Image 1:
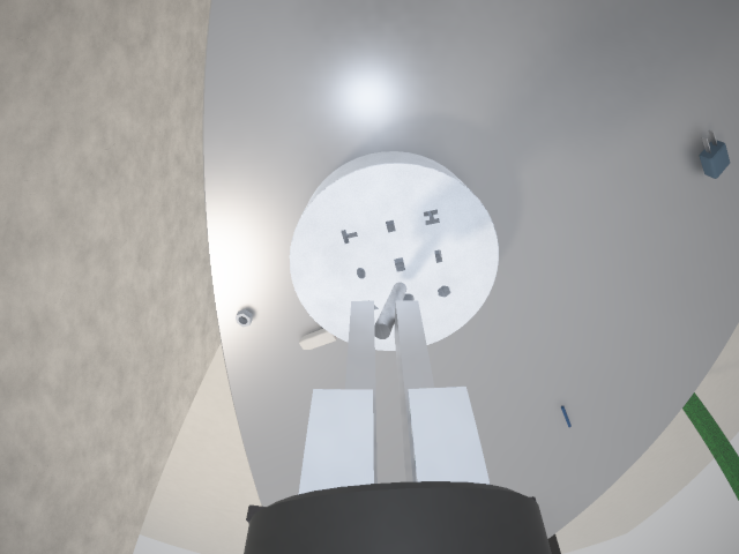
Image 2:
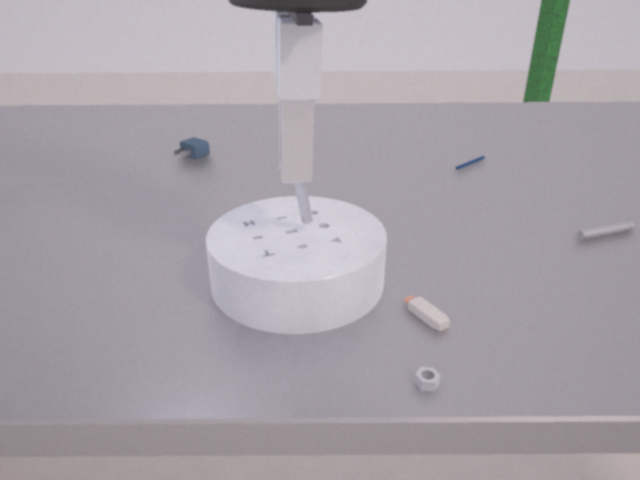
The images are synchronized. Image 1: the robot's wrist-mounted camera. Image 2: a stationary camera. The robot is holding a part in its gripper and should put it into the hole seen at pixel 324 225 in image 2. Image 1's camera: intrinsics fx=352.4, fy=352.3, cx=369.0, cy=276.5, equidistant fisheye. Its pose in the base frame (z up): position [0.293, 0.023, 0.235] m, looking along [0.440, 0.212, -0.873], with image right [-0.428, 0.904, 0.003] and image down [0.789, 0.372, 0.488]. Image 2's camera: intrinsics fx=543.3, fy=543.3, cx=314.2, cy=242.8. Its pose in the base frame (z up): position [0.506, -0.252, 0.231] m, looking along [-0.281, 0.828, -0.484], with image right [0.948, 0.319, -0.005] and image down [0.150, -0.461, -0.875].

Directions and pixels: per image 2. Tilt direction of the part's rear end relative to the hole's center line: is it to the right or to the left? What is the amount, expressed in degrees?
8 degrees left
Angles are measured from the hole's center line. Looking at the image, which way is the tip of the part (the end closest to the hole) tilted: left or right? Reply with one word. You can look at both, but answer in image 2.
right
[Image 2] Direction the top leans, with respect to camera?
Toward the camera.
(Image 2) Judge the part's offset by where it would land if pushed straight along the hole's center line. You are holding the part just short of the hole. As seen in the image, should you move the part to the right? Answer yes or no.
Yes
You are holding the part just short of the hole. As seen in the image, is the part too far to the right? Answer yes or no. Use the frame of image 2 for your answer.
No
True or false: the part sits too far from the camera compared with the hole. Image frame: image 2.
False
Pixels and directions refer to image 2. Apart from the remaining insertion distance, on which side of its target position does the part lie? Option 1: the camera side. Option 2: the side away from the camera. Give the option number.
1
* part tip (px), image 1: [399, 288]
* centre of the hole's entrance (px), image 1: [407, 299]
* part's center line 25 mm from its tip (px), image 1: [393, 304]
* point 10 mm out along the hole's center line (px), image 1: [409, 307]
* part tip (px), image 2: [307, 220]
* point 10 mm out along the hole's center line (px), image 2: [324, 213]
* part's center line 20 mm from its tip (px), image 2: [303, 199]
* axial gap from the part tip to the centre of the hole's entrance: 8.6 mm
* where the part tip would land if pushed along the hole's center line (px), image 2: [307, 230]
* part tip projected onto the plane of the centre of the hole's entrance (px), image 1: [398, 281]
